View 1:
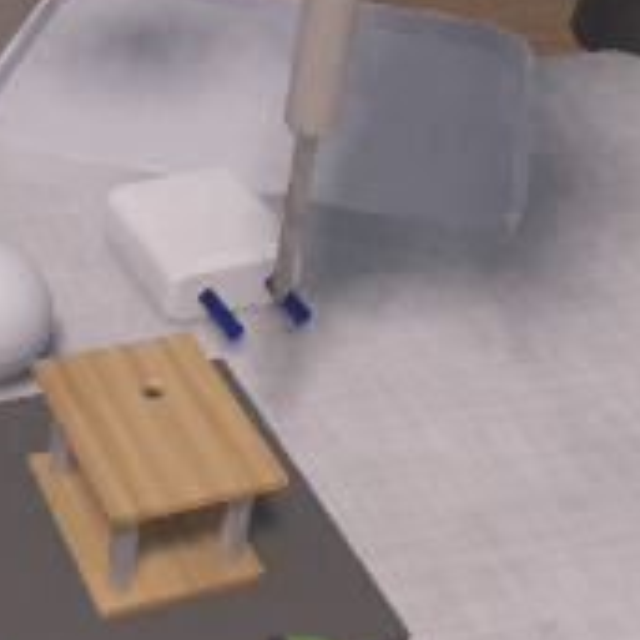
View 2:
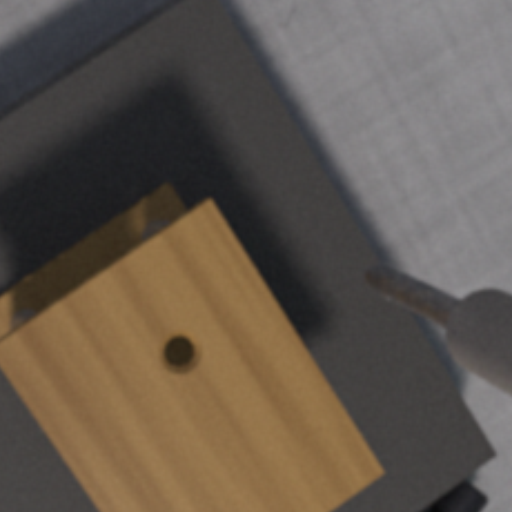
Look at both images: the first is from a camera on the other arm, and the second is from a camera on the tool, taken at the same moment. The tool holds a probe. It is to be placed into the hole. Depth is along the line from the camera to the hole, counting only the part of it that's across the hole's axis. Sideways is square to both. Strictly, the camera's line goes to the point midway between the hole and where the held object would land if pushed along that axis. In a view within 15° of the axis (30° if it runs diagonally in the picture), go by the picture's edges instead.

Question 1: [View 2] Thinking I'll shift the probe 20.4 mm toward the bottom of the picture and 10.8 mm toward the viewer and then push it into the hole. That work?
Yes. It's already straight, so go ahead.
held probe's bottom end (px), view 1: (276, 310)
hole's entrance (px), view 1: (153, 388)
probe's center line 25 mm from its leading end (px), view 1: (297, 191)
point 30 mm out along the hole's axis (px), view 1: (169, 254)
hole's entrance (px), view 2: (180, 352)
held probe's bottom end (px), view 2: (366, 270)
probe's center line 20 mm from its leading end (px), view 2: (423, 299)
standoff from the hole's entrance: 14.1 mm
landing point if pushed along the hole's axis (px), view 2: (330, 256)
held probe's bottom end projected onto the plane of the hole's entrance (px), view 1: (264, 369)

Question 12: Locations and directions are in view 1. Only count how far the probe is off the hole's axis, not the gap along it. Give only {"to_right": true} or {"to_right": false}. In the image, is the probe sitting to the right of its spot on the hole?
{"to_right": true}
